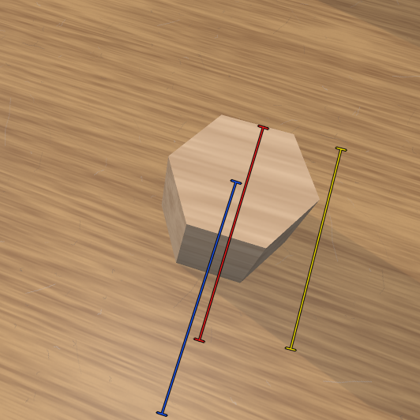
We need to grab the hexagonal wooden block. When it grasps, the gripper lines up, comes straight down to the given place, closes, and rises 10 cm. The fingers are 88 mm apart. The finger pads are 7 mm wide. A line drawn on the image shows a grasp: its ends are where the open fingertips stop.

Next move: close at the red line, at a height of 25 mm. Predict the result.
It's held firmly, and lifts cleanly.
